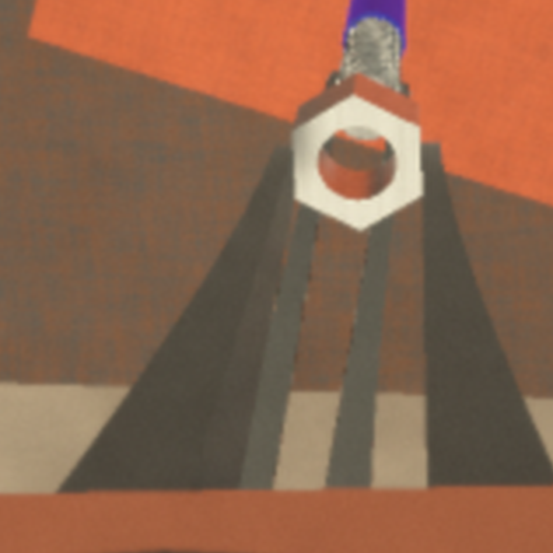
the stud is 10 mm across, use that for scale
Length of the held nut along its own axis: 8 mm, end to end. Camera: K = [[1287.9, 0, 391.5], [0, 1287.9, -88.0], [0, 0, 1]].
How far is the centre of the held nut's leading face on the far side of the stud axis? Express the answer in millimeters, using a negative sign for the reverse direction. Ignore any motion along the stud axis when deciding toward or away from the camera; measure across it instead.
-1.8
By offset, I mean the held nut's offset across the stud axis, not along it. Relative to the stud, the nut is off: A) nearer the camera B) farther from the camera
A
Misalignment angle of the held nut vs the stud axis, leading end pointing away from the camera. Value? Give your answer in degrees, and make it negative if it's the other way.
-5
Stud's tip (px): [366, 109]
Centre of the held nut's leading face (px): [360, 136]
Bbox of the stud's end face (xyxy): [333, 78, 398, 140]
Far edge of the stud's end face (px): [362, 140]
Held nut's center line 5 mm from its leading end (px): [358, 151]
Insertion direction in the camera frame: [0.02, -0.15, 0.99]
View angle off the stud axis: 18°
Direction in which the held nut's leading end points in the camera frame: [0.02, -0.24, 0.97]
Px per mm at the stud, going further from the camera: 6.6
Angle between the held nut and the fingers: 4°
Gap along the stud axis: 17.4 mm
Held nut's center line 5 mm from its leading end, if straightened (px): [358, 148]
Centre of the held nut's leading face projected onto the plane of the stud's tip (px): [364, 97]
